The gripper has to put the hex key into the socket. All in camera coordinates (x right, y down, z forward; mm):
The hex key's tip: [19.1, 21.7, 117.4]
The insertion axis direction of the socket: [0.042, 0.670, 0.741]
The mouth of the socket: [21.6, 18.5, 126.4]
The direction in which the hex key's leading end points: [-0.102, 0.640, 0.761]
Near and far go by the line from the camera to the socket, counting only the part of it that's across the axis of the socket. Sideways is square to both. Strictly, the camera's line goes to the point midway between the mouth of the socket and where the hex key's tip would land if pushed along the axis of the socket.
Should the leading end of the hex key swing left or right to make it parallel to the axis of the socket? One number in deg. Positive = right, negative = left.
9
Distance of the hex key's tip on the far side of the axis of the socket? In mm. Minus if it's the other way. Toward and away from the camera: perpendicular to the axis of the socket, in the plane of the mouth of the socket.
-9
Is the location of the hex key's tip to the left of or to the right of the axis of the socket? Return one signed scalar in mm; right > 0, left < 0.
0
